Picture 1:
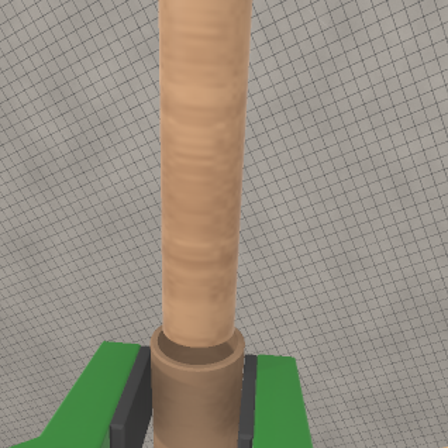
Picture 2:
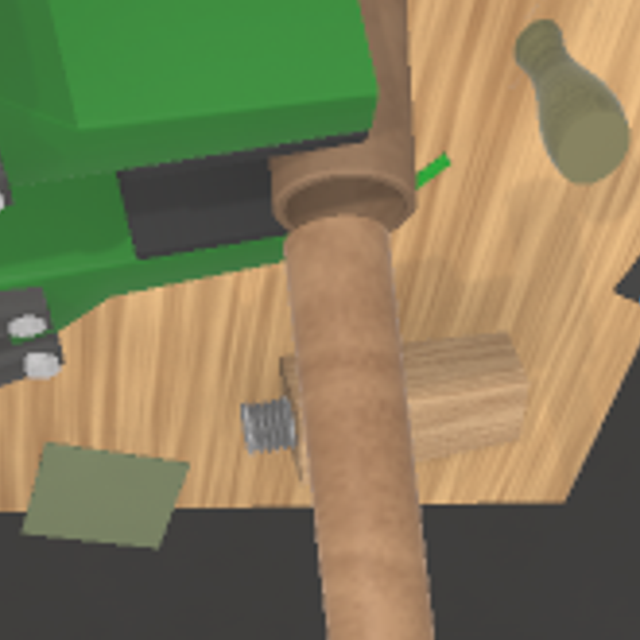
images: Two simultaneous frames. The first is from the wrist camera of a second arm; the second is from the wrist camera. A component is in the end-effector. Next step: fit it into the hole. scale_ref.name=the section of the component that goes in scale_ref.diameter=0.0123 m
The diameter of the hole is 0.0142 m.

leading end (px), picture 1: (198, 327)
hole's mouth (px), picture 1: (197, 340)
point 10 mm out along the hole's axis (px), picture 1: (198, 292)
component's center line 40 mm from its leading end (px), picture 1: (203, 85)
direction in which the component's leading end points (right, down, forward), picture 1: [-0.07, 0.84, 0.54]
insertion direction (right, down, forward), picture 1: [-0.07, 0.81, 0.58]
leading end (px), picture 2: (336, 242)
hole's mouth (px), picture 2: (345, 210)
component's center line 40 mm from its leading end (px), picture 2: (375, 588)
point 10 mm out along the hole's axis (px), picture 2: (350, 297)
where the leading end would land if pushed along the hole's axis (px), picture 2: (334, 210)
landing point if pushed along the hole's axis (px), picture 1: (198, 344)
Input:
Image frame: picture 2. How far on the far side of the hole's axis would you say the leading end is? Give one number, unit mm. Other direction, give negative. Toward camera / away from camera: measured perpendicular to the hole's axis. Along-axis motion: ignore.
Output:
0.0
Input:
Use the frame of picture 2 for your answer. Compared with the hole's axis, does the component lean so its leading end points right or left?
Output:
left
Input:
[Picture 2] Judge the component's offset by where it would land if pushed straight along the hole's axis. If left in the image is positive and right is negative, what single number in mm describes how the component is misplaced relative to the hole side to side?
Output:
+1.3 mm
